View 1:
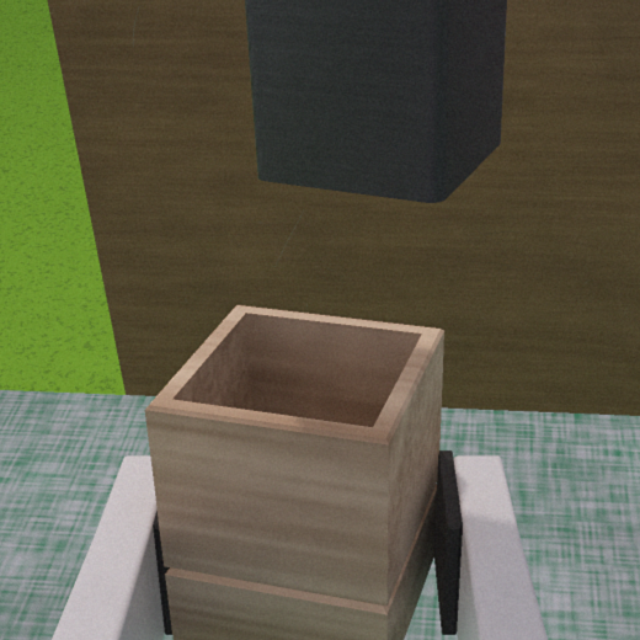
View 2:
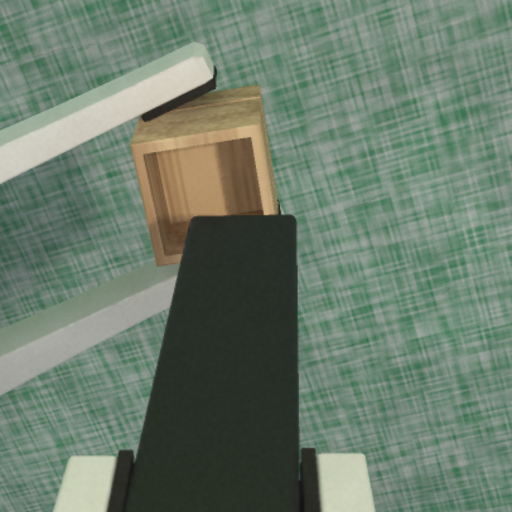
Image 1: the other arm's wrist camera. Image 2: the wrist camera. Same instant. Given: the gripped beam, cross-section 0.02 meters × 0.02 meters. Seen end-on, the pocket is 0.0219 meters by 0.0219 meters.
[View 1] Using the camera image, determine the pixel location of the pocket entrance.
[303, 364]
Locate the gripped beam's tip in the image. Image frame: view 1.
[382, 159]
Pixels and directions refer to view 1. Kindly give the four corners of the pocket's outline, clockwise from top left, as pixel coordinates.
[245, 312], [422, 333], [372, 427], [171, 399]
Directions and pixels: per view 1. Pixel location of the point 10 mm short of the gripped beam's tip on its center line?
[381, 60]
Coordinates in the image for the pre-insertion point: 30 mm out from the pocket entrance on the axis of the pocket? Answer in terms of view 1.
[293, 89]
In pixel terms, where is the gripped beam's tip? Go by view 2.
[244, 265]
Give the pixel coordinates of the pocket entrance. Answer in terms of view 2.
[206, 198]
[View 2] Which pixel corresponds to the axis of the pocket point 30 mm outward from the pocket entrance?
[200, 251]
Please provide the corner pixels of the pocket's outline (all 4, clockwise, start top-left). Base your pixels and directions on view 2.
[142, 154], [251, 136], [268, 240], [164, 256]
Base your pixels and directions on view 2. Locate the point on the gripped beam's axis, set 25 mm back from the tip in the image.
[239, 319]
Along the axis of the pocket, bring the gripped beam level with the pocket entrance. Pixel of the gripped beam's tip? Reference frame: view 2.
[245, 226]
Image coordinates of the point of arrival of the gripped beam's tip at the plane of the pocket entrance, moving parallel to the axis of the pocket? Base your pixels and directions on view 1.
[382, 345]
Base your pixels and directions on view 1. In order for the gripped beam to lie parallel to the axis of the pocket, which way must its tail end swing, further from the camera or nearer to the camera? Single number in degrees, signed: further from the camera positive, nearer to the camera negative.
+1
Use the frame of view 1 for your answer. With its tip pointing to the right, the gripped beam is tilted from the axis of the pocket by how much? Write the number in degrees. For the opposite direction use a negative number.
+1
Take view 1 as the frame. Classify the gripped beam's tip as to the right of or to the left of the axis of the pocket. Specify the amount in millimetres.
8.9 mm right
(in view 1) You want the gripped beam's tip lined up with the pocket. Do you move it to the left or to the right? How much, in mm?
8.9 mm left
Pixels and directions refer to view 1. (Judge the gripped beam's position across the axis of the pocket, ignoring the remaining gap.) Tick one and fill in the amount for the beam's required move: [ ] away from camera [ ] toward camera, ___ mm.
Toward camera, 4.4 mm
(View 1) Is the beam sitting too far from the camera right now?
Yes
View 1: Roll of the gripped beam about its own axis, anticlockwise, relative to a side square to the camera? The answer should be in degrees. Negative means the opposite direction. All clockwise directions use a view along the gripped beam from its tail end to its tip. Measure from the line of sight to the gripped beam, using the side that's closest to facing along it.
-23
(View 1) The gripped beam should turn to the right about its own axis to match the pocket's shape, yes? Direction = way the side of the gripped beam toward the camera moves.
yes
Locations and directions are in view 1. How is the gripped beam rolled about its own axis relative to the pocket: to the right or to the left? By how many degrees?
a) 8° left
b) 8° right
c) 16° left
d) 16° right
a
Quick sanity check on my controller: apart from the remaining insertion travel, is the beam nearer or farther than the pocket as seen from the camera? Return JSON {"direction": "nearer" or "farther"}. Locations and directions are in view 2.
{"direction": "farther"}
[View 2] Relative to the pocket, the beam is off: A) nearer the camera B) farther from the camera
B
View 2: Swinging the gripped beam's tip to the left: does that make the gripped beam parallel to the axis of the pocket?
yes
